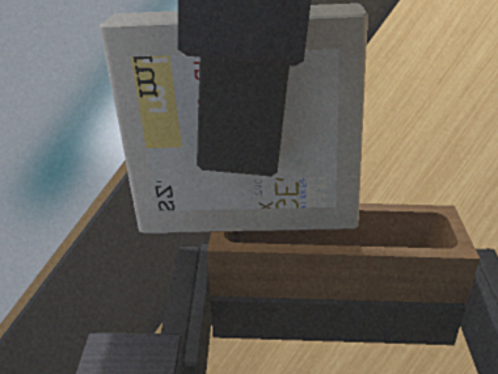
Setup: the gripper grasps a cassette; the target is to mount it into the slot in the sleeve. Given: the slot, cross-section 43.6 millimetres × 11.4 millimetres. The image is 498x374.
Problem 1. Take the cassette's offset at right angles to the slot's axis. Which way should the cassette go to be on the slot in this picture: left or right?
right

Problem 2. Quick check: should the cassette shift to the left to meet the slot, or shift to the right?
It should shift to the right.

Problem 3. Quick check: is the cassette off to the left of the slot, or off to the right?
It's off to the left.

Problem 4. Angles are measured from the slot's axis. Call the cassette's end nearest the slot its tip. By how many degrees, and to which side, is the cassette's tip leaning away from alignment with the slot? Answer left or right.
3 degrees, right

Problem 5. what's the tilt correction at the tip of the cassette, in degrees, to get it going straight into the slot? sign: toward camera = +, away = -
-3°
